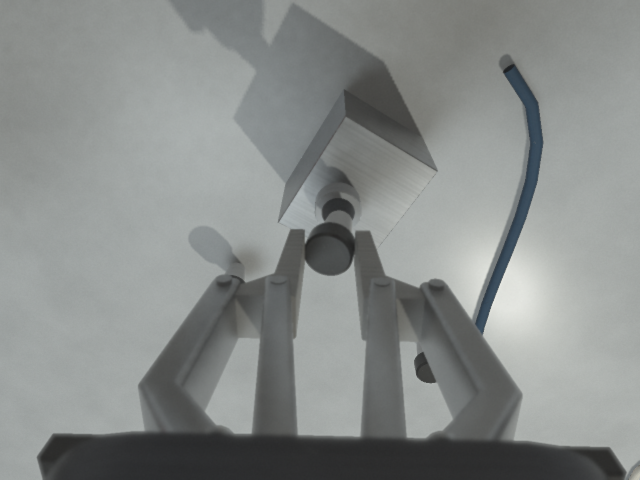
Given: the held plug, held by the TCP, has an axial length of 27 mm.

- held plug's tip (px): [339, 222]
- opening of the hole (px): [338, 212]
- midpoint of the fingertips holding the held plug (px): [329, 247]
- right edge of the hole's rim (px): [354, 212]
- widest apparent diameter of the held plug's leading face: 26 px
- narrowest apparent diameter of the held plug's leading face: 23 px
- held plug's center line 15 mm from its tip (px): [333, 240]
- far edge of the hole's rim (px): [338, 227]
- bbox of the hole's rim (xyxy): [321, 197, 354, 227]
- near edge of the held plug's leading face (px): [339, 210]
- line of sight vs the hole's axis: 28 deg
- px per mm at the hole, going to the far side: 2.1
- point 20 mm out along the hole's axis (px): [338, 237]
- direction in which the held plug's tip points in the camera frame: [0.20, -0.48, 0.85]
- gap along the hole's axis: 7.0 mm
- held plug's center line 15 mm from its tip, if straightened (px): [340, 241]
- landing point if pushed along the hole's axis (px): [339, 214]
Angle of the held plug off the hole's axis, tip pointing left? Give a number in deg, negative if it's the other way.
-10
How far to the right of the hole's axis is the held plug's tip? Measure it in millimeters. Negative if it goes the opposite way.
0.5
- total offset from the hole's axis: 0.8 mm
